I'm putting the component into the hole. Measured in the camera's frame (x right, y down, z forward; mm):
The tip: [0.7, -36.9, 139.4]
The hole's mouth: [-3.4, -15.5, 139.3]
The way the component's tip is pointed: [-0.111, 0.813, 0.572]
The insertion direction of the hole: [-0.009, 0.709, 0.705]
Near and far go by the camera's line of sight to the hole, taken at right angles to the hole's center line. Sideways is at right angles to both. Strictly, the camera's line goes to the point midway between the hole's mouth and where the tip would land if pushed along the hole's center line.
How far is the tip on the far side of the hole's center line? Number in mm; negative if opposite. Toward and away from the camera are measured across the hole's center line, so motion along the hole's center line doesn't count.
+15.1
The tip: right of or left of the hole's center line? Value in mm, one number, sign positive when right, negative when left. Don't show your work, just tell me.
+4.1
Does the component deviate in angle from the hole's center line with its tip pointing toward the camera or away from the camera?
Toward
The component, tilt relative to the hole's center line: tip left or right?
Left
